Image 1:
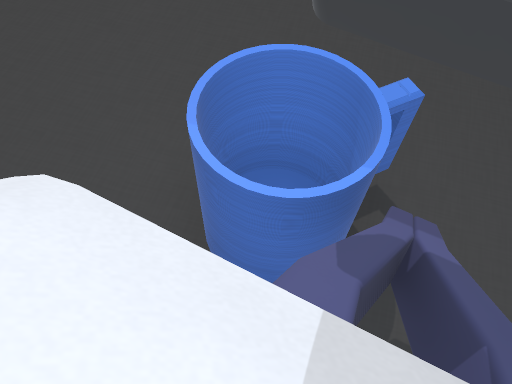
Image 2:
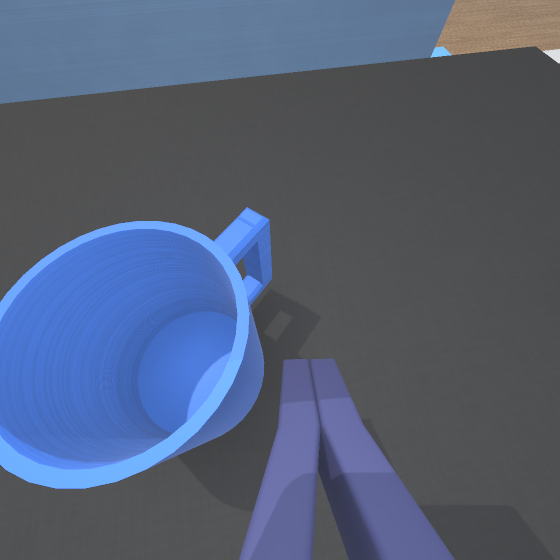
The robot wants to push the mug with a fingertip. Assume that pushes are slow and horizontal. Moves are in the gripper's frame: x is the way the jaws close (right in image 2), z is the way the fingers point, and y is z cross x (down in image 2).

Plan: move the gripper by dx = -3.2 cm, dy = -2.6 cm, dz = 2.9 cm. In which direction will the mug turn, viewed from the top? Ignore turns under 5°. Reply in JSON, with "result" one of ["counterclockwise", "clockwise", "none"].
{"result": "counterclockwise"}
